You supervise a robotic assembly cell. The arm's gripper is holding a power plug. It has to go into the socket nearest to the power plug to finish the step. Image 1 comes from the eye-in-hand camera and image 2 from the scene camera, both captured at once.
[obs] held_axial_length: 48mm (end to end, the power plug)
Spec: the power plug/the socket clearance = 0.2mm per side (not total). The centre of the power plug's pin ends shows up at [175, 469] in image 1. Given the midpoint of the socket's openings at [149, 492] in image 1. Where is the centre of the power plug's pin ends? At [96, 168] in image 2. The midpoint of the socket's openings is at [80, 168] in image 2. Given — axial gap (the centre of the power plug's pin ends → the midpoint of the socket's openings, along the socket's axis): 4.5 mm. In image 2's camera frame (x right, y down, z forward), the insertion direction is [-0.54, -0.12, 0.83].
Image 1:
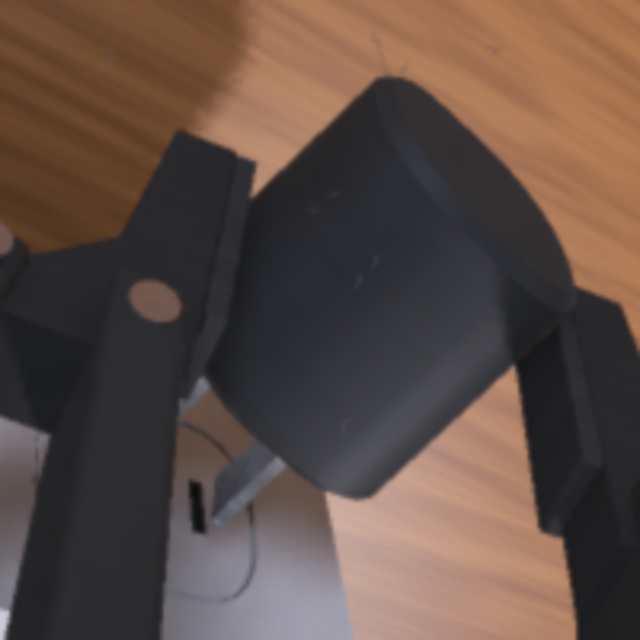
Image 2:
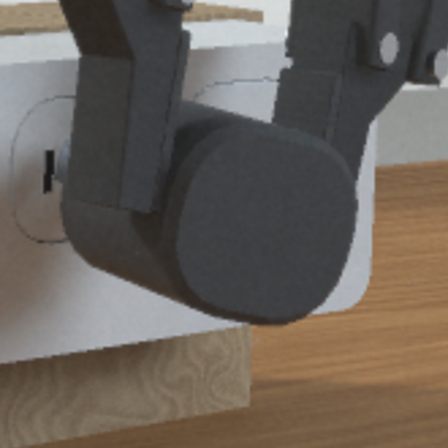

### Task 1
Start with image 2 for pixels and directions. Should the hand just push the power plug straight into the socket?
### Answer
Not yet. Swing the power plug's back end 4° toward the top of the picture and 12° to the far side, pivoting on its leading end. Roll it 14° counterclockwise, as seen from its back end. Shift the power plug 0.8 mm to the far side. Then slide it straight in.
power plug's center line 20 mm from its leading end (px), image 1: [300, 350]
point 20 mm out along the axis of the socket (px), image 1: [243, 362]
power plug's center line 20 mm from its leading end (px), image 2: [162, 191]
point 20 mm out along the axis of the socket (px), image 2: [168, 186]
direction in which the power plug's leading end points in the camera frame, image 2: [-0.35, -0.14, 0.93]
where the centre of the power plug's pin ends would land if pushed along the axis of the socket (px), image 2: [77, 164]
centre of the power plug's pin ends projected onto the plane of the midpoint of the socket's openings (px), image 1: [154, 499]
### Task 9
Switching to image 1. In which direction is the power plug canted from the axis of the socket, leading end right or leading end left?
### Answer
left
